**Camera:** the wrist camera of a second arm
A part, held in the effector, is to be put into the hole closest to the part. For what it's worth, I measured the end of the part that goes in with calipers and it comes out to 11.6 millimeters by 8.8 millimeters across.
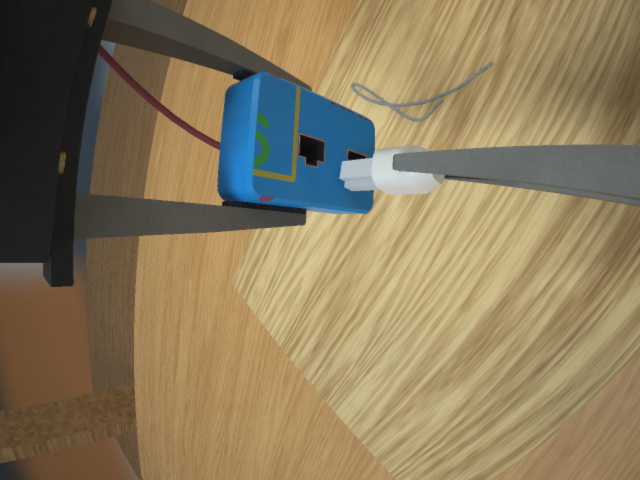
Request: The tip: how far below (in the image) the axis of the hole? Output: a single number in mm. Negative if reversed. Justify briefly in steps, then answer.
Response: Tip at (349, 175), hole at (357, 162)
Gap along the axis ≈ 0.5 mm
Pushed straight in, it lands at (348, 175)
Its miss has a component of 12.0 px toward the bottom of the picture
Scale that way ≈ 2.63 px/mm
Offset = 12.0 / 2.63 = 4.6 mm
=> 4.6

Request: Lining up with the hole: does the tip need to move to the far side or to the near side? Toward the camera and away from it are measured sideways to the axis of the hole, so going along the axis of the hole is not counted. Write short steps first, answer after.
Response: Tip at (349, 175), hole at (357, 162)
Gap along the axis ≈ 0.5 mm
Pushed straight in, it lands at (348, 175)
Its miss has a component of 10.2 px to the near side
Scale that way ≈ 1.54 px/mm
Offset = 10.2 / 1.54 = 6.6 mm
=> far side

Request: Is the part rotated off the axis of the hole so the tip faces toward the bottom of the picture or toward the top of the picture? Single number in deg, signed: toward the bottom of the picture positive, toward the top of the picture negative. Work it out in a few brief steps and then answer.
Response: Tip at (349, 175)
20 mm back along its center line: (396, 171)
If it were straight, that would be at (396, 171)
The difference has a component of 0.1 px toward the bottom of the picture
At about 2.93 px/mm, that's 0.1 / 2.93 = 0.0 mm
Its tail end leans asin(0.0 / 20) = 0° that way
=> 0

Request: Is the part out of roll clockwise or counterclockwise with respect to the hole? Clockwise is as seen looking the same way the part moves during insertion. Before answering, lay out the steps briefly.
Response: Across its tip, its midline runs from (348, 186) to (351, 164)
Matched to the hole, that would run from (349, 186) to (349, 163)
So it's rolled about 10° clockwise
=> clockwise

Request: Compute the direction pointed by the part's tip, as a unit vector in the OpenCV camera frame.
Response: [-0.75, -0.04, 0.66]
